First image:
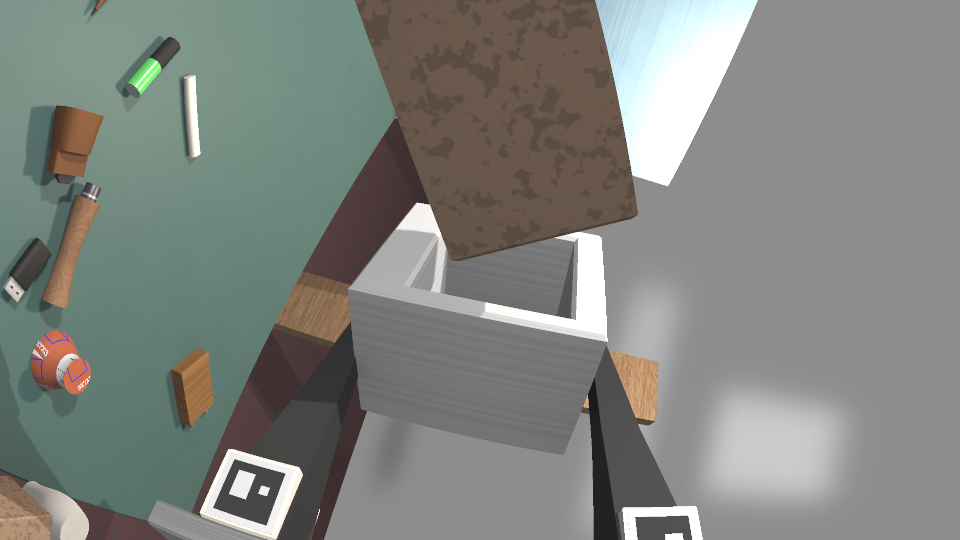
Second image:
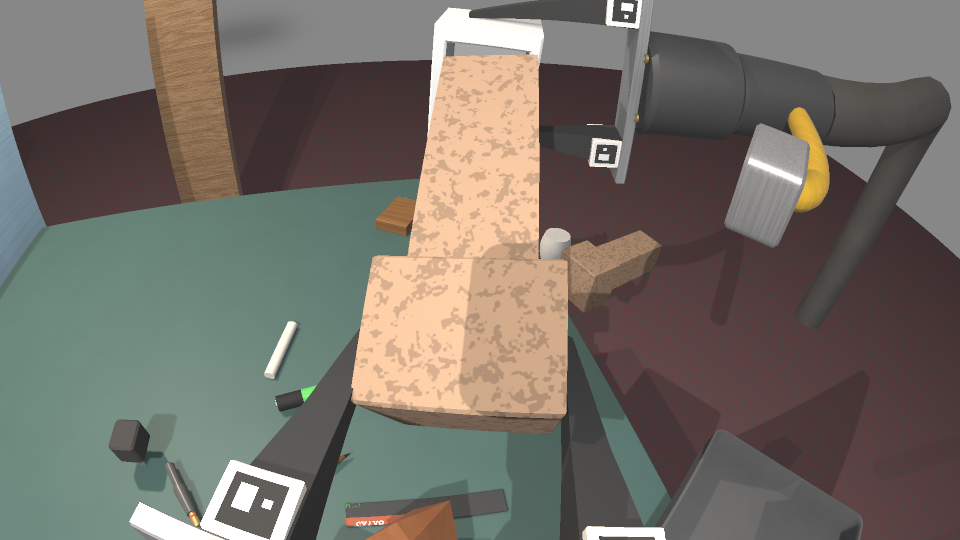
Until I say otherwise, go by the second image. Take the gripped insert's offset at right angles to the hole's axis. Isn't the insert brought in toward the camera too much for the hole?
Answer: Yes
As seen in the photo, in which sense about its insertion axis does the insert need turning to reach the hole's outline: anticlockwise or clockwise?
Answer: clockwise
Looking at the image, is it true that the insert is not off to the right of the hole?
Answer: No
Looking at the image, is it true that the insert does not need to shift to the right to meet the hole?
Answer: Yes
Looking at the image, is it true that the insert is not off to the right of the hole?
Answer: No
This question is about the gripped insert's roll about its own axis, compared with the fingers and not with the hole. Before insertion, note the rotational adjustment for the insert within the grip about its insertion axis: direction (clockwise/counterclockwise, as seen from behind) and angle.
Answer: Clockwise, 9°
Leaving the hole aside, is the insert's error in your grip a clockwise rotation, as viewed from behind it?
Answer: No
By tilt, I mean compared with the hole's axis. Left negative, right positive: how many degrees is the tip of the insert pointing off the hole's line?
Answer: -4°
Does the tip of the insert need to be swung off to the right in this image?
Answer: Yes.
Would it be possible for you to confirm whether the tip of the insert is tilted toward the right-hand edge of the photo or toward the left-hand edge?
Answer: It is tilted toward the left-hand edge.
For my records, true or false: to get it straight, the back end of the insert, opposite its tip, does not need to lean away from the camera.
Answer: True
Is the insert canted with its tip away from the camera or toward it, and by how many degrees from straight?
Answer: Tip toward the camera, 22°
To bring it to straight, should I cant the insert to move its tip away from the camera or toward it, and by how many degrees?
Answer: Tip away from the camera, 22°
